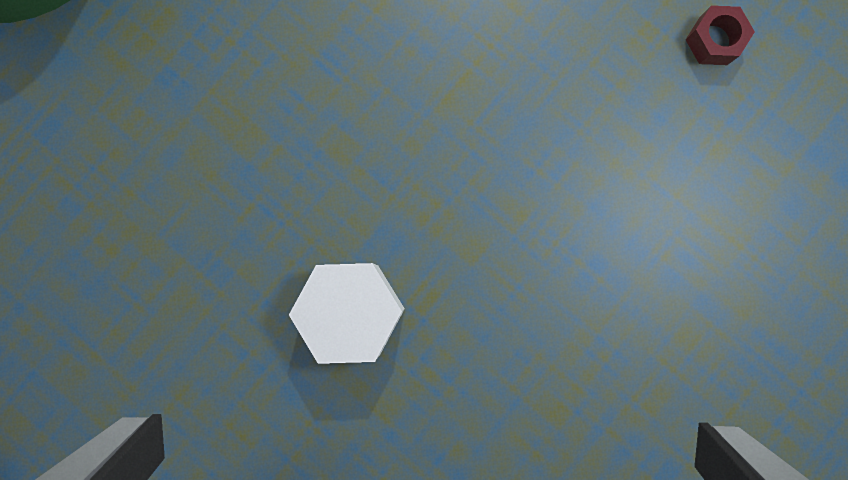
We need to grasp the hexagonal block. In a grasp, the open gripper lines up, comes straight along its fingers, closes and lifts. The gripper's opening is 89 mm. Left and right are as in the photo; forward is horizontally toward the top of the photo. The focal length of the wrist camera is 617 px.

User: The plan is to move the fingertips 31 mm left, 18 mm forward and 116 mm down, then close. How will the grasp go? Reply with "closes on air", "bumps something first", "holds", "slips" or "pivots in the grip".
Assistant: holds
